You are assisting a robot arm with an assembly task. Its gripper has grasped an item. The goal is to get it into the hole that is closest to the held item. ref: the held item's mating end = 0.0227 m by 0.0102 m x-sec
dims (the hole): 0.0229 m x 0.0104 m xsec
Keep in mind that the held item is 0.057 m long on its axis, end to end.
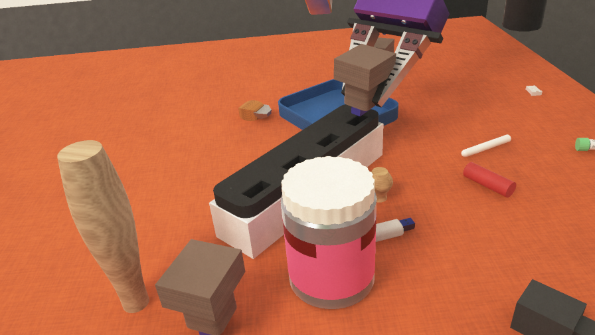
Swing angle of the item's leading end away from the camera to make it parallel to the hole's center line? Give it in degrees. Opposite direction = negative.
-3

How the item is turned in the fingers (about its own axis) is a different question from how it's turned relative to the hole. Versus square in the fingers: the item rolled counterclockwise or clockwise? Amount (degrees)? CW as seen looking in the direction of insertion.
0°

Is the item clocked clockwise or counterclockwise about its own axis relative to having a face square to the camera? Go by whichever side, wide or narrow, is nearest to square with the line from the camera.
clockwise

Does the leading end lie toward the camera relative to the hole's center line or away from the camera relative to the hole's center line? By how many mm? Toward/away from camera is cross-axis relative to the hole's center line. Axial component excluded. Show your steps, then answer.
Leading end at (362, 110), hole at (357, 119)
Gap along the axis ≈ 7.0 mm
Pushed straight in, it lands at (362, 116)
Its miss has a component of 2.5 px away from the camera
Scale that way ≈ 0.47 px/mm
Offset = 2.5 / 0.47 = 5.3 mm
=> 5.3 mm away
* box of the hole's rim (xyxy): [346, 113, 368, 125]
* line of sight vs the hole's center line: 62°
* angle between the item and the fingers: 46°
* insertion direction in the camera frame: [0.07, 0.83, 0.55]
